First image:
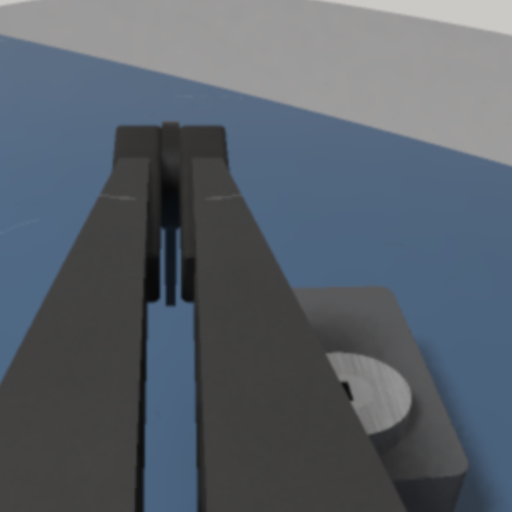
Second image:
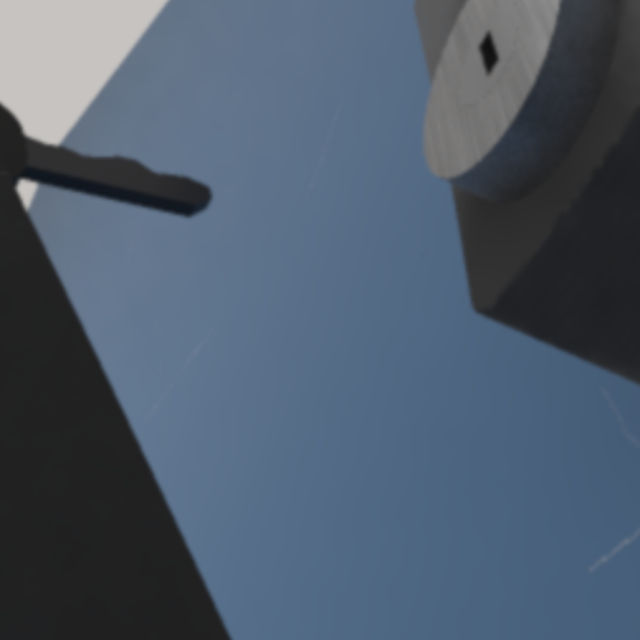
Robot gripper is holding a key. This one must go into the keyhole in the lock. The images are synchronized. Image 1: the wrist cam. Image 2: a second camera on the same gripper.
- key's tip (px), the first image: [170, 303]
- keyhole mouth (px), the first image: [345, 391]
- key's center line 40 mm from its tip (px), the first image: [170, 159]
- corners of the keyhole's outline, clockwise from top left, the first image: [337, 381], [348, 381], [353, 401], [342, 401]
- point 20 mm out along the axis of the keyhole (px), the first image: [355, 318]
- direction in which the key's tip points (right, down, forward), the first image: [0.00, 0.78, 0.62]
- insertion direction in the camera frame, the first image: [0.01, 0.93, 0.38]
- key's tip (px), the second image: [207, 198]
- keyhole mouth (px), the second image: [488, 53]
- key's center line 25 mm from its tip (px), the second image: [34, 158]
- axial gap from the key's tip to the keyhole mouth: 18.7 mm
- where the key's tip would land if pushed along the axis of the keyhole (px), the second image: [328, 250]
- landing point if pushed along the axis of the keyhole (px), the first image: [171, 370]
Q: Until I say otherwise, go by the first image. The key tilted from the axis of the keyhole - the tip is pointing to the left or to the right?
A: left
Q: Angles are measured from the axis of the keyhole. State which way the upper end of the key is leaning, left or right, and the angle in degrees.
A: Right, 3 degrees
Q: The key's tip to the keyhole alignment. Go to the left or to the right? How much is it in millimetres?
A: right, 40.4 mm
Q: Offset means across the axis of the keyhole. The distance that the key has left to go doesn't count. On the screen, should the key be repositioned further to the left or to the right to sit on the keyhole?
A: It should be repositioned further to the right.
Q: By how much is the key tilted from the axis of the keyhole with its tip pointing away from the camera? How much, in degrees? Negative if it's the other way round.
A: +16
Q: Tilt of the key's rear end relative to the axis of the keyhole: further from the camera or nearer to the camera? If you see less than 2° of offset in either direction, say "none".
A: nearer
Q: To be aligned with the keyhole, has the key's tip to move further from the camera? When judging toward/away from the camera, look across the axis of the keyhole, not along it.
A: no
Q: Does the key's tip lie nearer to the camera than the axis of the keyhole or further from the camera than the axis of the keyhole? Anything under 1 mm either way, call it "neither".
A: further
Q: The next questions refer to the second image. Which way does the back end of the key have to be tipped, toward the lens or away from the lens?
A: Away from the lens
